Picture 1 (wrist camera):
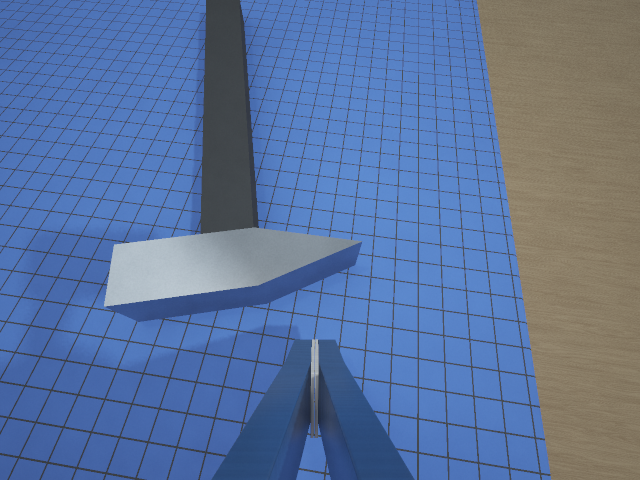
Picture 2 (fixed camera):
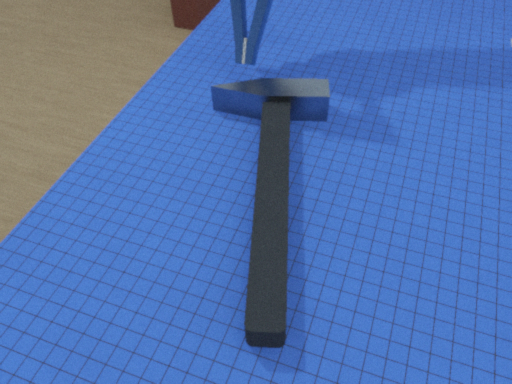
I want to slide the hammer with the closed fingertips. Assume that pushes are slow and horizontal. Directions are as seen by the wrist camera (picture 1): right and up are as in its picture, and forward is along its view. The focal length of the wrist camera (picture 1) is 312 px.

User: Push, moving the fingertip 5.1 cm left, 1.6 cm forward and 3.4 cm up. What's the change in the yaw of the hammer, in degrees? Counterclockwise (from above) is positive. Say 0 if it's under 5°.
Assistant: -9

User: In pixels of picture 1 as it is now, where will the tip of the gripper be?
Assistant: [202, 277]

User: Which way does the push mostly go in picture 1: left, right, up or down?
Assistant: left

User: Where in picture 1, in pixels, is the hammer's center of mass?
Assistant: [224, 244]

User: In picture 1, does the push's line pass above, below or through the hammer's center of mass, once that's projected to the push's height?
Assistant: Below it
